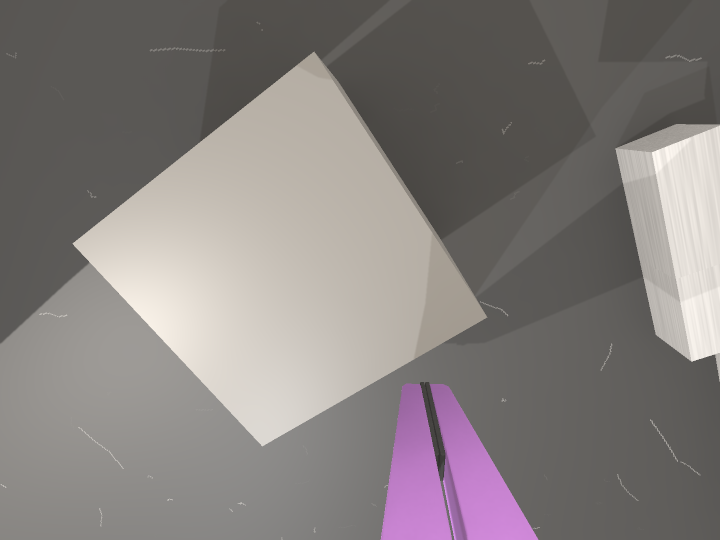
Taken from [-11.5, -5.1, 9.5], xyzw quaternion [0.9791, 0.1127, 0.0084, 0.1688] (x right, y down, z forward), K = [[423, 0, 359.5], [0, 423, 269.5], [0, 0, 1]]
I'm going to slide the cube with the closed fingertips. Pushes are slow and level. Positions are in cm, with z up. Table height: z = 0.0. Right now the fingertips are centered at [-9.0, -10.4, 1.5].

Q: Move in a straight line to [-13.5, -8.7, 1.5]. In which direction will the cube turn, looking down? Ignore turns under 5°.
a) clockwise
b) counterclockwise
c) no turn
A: a

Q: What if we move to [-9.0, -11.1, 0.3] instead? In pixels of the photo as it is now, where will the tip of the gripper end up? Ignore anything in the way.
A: [411, 389]

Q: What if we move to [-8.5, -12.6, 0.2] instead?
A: [412, 434]
